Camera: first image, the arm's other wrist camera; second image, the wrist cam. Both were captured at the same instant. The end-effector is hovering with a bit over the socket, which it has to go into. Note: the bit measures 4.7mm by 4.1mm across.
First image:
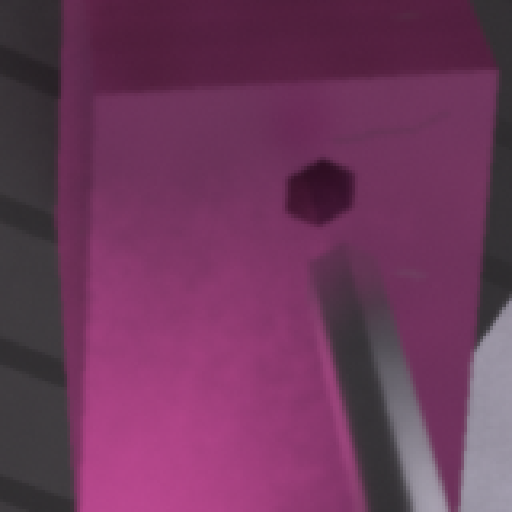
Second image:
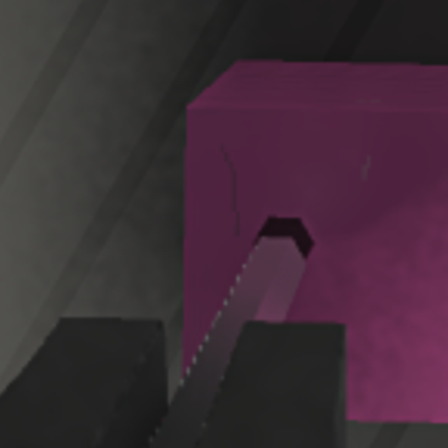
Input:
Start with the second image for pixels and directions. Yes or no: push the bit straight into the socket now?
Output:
Yes. It's lined up and straight, so guide it straight in.
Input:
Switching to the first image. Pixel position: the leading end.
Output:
x=340, y=272
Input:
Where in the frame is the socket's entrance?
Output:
x=320, y=192
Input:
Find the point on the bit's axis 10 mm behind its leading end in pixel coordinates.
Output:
x=371, y=394
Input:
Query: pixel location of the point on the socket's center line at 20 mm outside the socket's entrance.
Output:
x=381, y=428
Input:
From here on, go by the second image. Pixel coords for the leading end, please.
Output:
x=276, y=262
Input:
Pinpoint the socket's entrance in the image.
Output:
x=283, y=244
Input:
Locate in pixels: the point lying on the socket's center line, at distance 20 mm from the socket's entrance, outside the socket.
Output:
x=255, y=301
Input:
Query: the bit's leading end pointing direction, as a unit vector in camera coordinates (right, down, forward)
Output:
[-0.01, -0.04, 1.00]
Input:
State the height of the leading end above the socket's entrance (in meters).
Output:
0.0073
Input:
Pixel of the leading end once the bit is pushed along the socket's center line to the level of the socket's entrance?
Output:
x=285, y=243
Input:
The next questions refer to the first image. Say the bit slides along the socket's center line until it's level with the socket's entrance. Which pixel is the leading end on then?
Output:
x=320, y=195
